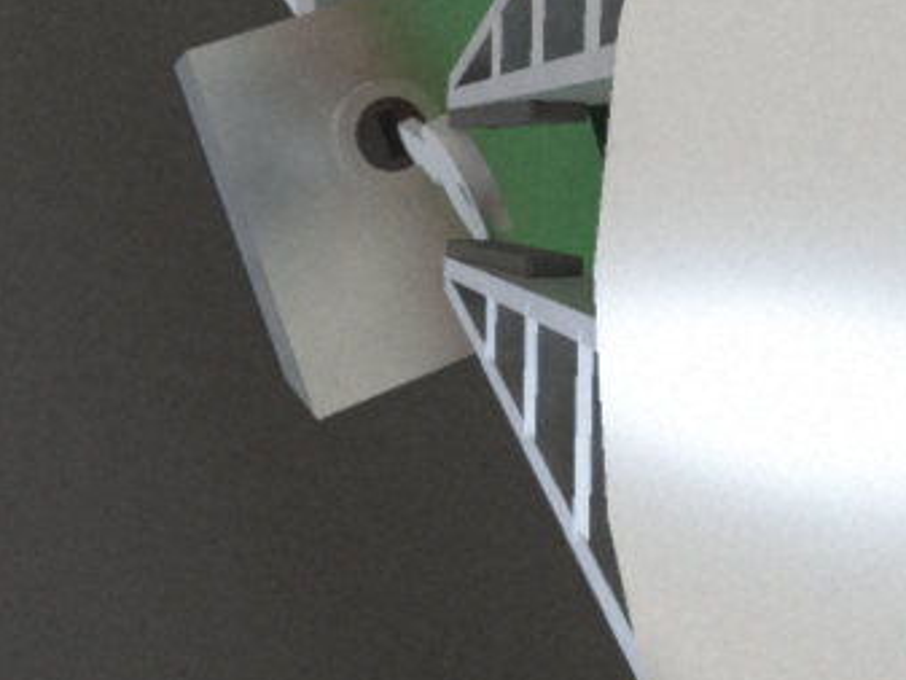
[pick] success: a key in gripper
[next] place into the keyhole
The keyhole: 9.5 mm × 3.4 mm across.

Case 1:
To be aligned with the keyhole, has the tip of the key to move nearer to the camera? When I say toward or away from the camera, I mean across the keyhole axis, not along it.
no
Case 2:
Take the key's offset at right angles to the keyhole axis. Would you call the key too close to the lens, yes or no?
Yes
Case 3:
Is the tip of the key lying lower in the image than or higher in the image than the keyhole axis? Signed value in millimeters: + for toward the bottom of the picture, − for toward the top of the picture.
+1.3
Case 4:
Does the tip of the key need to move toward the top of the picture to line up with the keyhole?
yes
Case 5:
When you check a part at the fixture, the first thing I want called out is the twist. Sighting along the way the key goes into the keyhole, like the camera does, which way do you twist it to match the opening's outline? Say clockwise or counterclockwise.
clockwise
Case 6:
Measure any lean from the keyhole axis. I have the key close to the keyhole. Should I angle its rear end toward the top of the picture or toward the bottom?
Top
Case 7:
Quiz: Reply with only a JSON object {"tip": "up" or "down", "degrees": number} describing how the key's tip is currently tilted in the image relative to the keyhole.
{"tip": "up", "degrees": 9}
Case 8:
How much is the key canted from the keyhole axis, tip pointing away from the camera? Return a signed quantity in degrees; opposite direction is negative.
+4
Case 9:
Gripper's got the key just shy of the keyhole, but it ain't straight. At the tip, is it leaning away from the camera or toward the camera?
Away
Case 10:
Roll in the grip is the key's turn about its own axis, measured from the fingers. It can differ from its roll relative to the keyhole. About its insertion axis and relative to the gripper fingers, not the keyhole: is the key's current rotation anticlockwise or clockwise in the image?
anticlockwise
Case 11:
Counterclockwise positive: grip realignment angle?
-29°
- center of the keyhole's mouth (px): (392, 134)
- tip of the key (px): (412, 141)
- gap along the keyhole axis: 23.9 mm
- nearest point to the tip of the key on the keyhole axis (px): (429, 132)
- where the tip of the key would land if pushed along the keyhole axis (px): (376, 141)
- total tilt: 10°
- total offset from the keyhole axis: 3.5 mm
